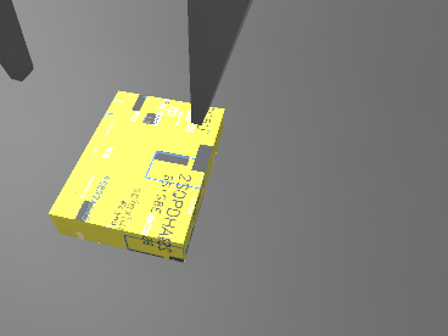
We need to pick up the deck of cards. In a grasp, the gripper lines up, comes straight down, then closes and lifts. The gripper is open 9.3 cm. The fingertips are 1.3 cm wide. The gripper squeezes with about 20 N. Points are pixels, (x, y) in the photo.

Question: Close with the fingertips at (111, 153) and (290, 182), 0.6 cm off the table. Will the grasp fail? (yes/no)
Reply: yes
